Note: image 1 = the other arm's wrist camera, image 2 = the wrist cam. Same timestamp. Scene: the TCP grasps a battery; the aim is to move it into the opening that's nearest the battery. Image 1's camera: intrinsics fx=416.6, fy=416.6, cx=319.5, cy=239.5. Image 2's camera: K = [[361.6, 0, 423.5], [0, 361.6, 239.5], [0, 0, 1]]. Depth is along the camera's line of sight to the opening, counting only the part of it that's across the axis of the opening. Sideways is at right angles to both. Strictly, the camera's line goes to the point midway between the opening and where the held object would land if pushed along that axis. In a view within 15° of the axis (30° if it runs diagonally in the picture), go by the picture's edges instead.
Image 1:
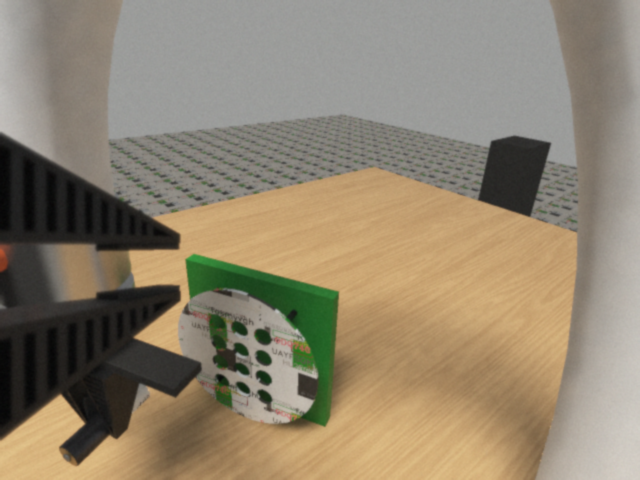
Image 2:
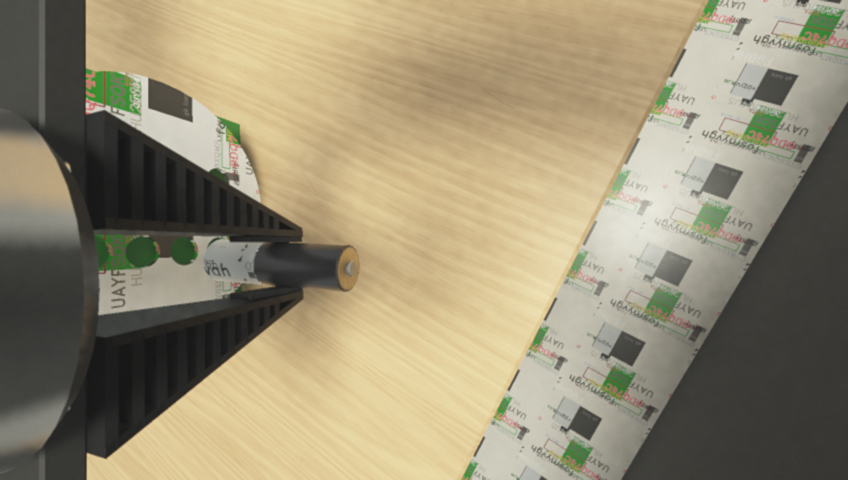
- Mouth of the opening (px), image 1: (217, 322)
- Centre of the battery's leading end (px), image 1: (141, 388)
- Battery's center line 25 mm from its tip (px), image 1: (107, 419)
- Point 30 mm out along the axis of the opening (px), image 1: (191, 346)
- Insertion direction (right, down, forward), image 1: [0.39, -0.39, 0.84]
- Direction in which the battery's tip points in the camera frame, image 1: [0.44, -0.44, 0.78]
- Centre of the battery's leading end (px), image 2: (220, 260)
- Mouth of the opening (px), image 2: (91, 253)
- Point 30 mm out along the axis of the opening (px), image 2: (137, 252)
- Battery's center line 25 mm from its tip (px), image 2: (280, 263)
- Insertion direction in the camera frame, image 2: [-0.93, 0.02, 0.36]
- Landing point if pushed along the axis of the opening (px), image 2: (92, 260)
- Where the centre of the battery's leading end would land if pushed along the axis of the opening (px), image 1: (213, 321)

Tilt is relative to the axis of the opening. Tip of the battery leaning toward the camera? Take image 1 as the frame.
Yes

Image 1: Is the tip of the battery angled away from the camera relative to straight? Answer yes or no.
no

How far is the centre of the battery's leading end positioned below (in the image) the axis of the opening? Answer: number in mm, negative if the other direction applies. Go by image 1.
-2.1

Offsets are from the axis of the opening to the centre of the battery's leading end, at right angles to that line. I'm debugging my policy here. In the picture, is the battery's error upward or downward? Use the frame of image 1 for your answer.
Upward

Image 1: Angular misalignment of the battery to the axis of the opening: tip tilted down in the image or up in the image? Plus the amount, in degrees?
0.1° up

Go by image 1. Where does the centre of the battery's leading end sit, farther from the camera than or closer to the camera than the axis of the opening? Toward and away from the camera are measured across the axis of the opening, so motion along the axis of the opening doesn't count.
Farther

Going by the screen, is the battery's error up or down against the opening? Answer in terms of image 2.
The error is down on the screen.

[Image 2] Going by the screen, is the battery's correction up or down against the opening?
The correction is up on the screen.

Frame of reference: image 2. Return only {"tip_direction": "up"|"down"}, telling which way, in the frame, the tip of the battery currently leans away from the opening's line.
{"tip_direction": "up"}
